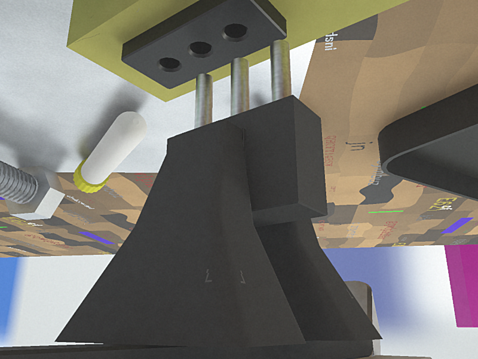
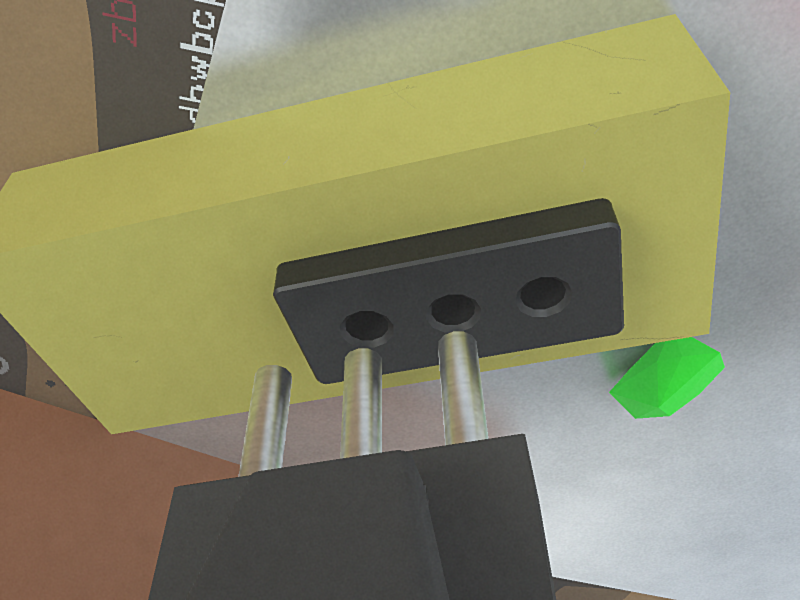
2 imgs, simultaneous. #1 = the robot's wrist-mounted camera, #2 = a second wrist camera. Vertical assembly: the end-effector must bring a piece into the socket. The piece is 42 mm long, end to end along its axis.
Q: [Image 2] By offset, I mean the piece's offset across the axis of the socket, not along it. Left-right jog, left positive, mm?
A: -11.9 mm
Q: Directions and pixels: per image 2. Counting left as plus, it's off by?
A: 11.9 mm
